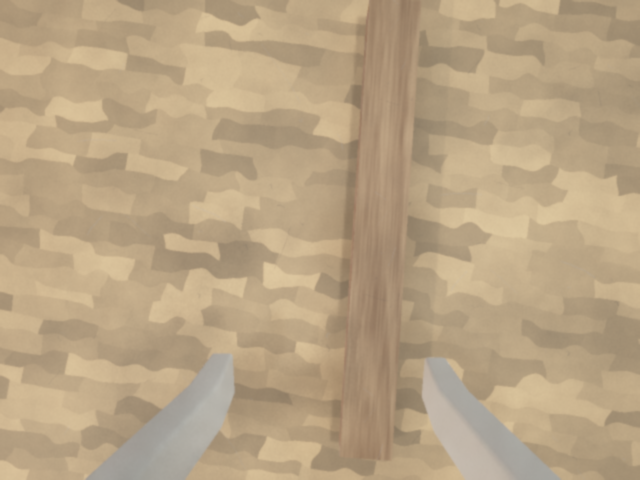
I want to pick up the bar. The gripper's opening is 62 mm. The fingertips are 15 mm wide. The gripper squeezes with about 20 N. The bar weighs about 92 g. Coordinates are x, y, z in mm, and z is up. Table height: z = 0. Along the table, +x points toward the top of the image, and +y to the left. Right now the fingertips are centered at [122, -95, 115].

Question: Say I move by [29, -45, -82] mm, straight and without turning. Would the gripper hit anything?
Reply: No.
